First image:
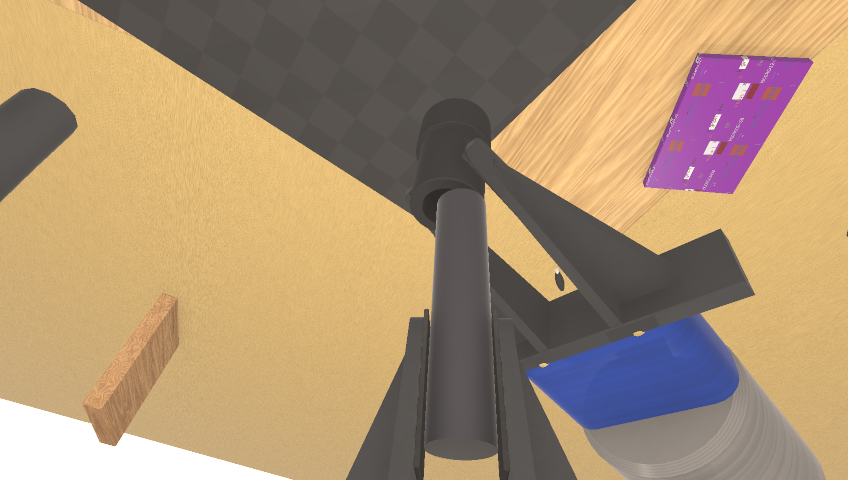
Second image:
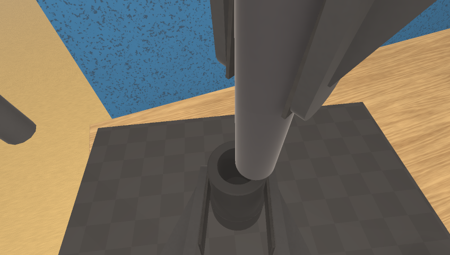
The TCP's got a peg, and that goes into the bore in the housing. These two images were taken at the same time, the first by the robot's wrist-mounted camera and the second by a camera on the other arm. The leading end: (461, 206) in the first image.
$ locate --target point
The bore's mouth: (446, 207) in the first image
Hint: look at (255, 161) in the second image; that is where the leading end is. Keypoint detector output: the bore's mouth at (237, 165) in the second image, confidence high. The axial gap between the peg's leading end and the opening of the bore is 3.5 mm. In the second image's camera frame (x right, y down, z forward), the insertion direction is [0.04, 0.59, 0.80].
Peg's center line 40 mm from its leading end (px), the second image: (270, 67)
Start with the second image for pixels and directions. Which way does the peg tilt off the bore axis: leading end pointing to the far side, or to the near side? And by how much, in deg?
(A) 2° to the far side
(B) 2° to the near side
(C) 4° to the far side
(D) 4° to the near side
C
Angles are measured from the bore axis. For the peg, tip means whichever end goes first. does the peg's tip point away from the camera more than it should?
yes
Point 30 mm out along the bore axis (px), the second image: (238, 105)
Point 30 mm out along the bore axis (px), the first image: (436, 295)
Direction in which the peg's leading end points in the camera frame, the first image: [0.06, -0.75, 0.66]
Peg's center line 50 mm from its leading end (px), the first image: (460, 394)
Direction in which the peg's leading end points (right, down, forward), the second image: [0.04, 0.53, 0.85]
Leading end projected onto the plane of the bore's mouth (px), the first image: (462, 197)
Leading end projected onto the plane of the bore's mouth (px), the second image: (254, 166)
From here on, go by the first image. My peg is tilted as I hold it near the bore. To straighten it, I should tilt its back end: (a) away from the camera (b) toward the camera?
b
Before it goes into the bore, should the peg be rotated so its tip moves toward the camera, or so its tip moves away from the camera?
It should be rotated so its tip moves away from the camera.
